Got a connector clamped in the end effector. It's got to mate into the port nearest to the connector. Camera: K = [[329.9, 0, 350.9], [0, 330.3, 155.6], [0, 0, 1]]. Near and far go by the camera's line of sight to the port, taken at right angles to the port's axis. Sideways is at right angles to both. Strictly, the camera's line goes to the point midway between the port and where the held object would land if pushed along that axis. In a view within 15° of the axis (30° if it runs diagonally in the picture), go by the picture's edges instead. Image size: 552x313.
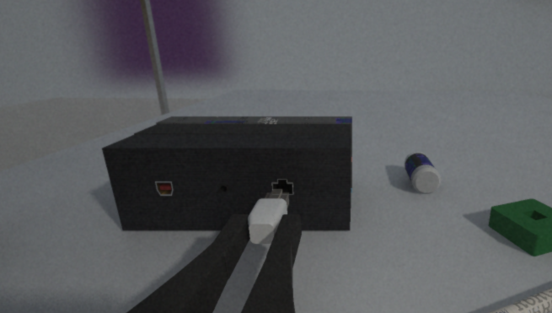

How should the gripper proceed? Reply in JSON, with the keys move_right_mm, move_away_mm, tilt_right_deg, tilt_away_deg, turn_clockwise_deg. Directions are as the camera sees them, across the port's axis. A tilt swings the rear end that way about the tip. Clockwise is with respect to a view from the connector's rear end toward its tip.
{"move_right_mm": 0.0, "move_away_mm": 0.1, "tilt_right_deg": 0, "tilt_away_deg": 0, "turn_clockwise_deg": 0}

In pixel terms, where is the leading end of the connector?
[278, 197]

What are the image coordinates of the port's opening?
[282, 188]

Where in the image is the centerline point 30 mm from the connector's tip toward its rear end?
[265, 225]

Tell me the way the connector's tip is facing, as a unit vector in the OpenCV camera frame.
[0.00, -0.32, 0.95]

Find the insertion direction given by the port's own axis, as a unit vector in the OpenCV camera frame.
[0.00, -0.32, 0.95]

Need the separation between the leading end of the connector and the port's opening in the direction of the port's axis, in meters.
0.0125 m

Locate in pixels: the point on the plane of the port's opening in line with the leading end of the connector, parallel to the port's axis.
[282, 188]

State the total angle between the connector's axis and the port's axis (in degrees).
0 degrees
